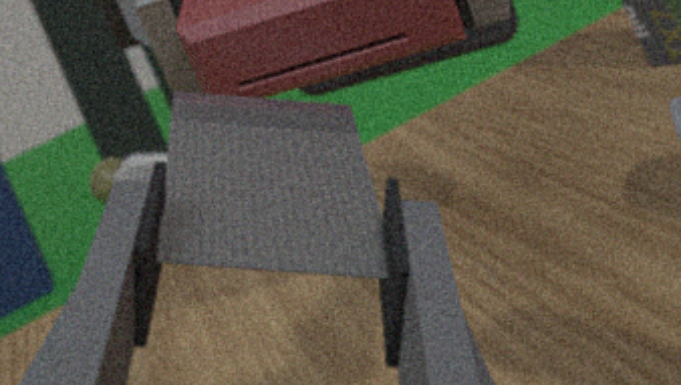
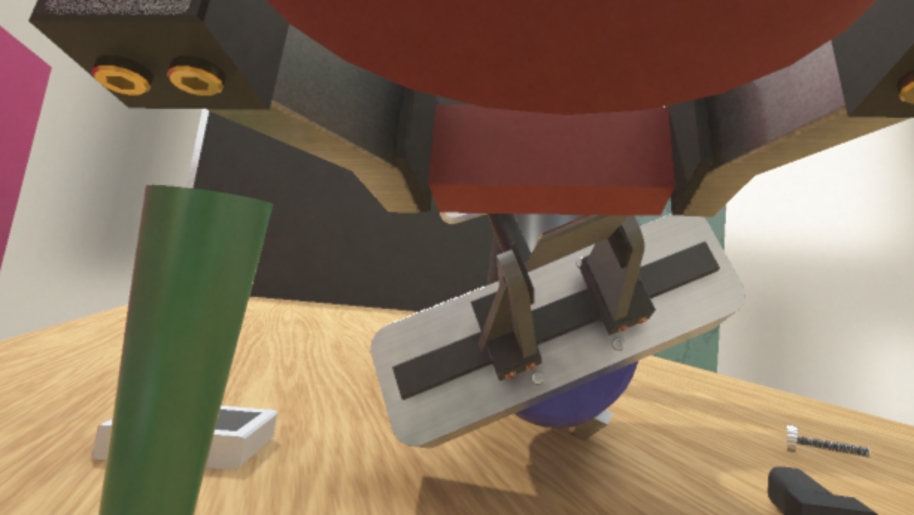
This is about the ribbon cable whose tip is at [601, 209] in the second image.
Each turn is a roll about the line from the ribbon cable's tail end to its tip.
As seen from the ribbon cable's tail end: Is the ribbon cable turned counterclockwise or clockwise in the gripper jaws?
Clockwise
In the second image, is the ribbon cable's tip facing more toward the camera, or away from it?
Toward
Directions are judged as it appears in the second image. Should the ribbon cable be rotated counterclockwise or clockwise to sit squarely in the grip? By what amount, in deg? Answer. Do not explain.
Clockwise, 3 degrees
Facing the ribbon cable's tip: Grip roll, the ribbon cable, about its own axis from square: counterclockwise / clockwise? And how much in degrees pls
Counterclockwise, 3 degrees
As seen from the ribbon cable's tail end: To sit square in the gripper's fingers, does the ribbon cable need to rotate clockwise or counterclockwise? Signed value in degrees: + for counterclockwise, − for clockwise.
3
